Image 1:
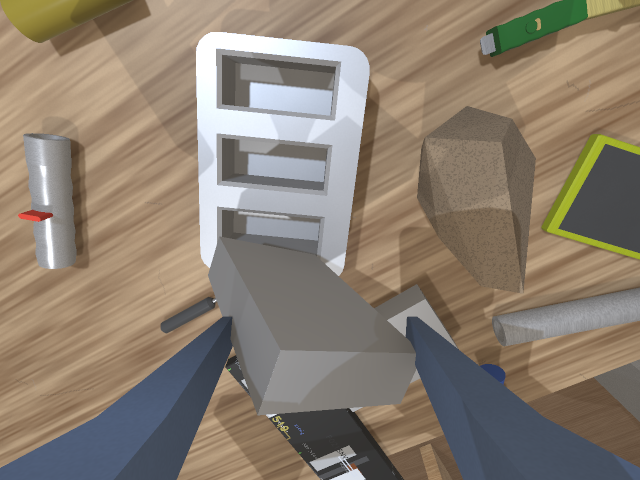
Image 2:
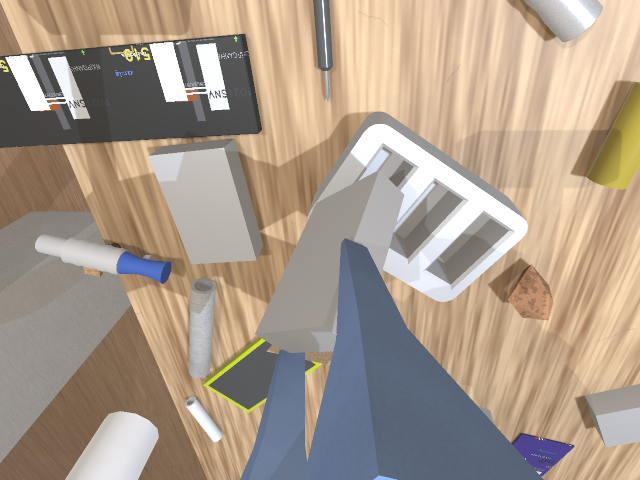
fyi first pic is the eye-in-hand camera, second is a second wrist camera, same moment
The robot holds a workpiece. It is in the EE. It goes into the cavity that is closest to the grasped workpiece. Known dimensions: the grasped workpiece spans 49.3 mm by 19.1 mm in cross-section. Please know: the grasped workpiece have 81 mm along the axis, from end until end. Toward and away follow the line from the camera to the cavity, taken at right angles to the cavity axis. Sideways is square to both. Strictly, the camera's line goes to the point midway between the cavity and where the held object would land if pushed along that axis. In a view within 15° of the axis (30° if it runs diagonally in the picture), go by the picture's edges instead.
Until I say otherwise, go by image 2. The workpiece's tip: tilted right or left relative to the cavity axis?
Right
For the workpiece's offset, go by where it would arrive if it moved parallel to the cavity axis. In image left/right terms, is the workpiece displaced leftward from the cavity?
Yes
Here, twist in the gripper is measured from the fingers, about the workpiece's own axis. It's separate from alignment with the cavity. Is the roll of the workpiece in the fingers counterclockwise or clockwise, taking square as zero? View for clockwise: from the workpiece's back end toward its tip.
Clockwise
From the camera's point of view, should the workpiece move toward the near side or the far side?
Toward the far side.
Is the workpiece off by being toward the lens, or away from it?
Toward the lens, 4 mm.
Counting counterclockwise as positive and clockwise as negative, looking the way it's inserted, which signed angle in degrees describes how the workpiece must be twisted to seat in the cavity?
15°
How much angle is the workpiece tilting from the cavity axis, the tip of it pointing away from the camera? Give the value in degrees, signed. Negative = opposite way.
-23
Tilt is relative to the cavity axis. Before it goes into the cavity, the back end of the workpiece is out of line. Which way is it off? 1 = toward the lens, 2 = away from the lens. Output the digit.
2
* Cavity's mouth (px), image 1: (270, 234)
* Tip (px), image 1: (264, 264)
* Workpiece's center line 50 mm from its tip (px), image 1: (305, 320)
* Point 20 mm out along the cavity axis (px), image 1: (263, 248)
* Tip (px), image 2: (357, 199)
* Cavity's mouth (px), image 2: (371, 193)
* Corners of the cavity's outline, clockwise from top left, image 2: (383, 147), (414, 168), (361, 232), (333, 215)
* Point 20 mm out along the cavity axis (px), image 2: (371, 208)
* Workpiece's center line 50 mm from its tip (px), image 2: (326, 277)
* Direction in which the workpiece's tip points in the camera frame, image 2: [0.32, -0.77, 0.55]
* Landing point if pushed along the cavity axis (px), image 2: (358, 185)
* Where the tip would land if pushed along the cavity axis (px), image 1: (270, 250)
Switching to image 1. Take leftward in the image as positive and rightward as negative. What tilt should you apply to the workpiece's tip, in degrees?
-25°
